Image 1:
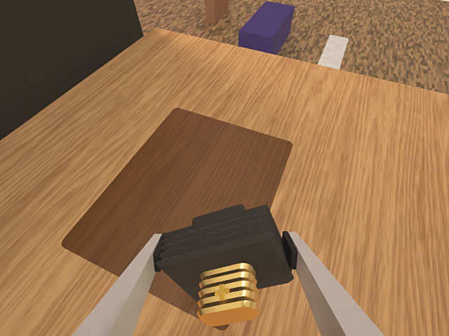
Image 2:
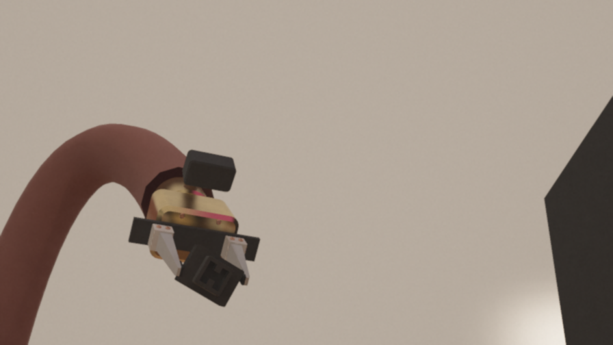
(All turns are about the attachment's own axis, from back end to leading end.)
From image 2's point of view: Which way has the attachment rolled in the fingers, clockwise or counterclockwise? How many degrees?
Clockwise, 22°

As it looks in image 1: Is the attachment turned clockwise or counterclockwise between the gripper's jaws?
Counterclockwise

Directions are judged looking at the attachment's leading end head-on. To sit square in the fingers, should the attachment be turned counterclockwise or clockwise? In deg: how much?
Counterclockwise, 22°

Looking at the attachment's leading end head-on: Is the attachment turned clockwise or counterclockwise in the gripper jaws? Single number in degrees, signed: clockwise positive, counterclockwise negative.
22
